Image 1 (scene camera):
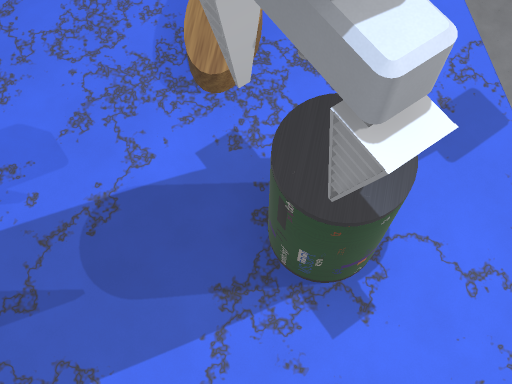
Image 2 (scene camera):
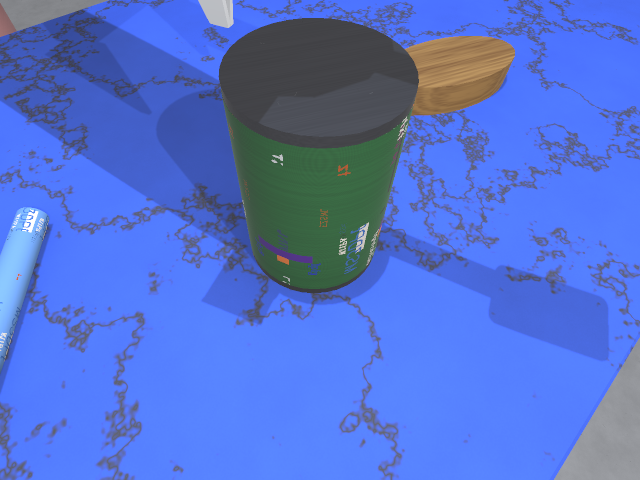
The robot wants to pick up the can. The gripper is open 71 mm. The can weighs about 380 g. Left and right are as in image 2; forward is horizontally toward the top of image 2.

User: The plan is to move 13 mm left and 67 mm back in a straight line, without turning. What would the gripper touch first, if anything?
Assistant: Nothing
